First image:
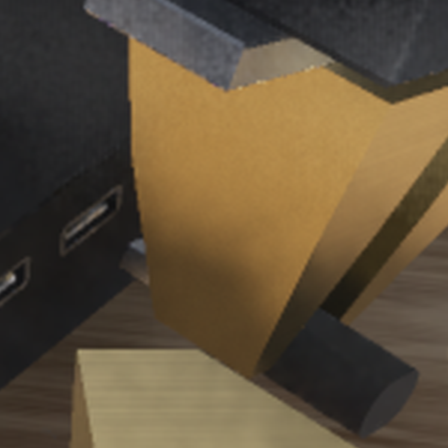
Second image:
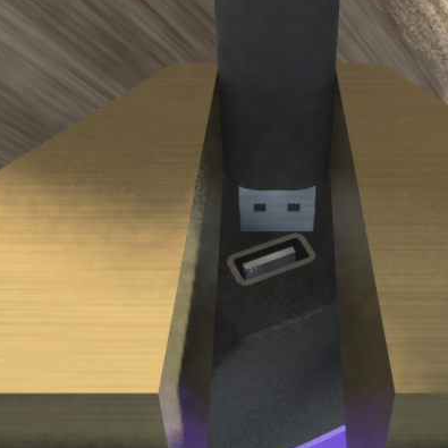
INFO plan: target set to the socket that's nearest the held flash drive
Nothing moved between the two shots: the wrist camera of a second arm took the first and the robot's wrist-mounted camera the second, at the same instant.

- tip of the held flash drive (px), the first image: [143, 247]
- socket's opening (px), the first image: [90, 220]
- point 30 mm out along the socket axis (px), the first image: [235, 322]
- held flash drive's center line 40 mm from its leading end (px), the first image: [352, 380]
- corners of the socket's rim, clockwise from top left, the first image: [65, 230], [118, 188], [115, 210], [63, 251]
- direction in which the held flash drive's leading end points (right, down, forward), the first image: [-0.73, -0.53, 0.44]
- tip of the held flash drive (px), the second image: [276, 221]
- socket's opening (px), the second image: [271, 258]
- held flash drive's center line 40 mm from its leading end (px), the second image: [276, 10]
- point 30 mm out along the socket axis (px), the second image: [271, 121]
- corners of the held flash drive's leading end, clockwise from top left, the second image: [240, 211], [312, 211], [314, 232], [239, 232]
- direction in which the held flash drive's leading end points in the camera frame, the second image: [0.00, 0.80, 0.60]
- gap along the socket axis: 11 mm
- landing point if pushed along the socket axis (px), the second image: [276, 267]
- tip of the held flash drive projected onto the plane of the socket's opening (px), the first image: [92, 210]

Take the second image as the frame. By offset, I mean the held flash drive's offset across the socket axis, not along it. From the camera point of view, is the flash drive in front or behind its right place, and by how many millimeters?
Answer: In front, 2 mm

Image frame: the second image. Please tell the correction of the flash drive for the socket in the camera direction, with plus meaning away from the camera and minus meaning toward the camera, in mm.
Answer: +2 mm

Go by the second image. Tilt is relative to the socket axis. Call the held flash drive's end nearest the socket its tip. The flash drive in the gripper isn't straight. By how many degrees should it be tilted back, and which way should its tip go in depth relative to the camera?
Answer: 2°, tip toward the camera

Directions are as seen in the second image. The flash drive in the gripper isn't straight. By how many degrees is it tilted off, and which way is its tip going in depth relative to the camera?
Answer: 2°, tip away from the camera

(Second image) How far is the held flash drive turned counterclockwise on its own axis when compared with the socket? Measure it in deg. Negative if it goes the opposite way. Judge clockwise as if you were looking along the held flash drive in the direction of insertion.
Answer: -25

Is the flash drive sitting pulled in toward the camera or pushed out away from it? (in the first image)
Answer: Pulled in toward the camera, 2 mm.

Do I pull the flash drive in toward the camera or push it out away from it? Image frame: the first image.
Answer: Push it out away from the camera, 2 mm.
